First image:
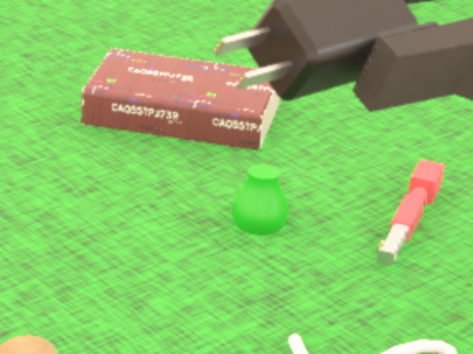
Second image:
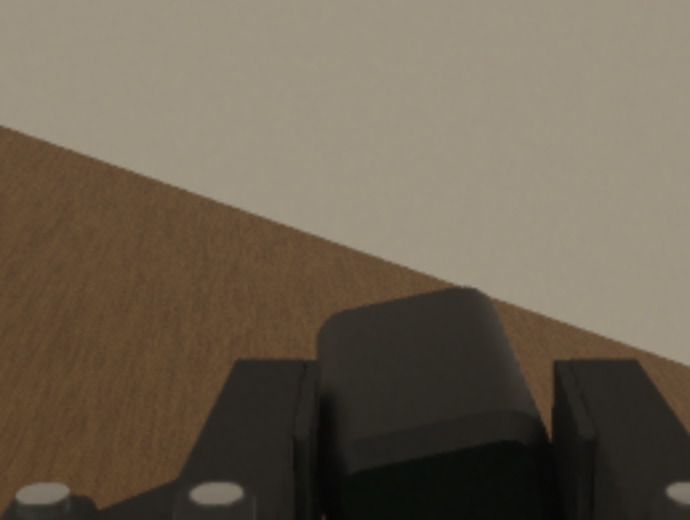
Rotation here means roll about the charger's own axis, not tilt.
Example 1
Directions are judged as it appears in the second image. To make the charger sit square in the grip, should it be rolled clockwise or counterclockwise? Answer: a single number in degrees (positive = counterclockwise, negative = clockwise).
-11
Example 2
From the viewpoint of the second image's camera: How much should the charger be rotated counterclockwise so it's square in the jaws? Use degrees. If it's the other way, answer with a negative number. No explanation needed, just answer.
-11
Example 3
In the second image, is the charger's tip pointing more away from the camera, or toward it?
Away
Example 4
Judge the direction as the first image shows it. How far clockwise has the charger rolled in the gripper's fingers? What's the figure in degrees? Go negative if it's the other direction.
11
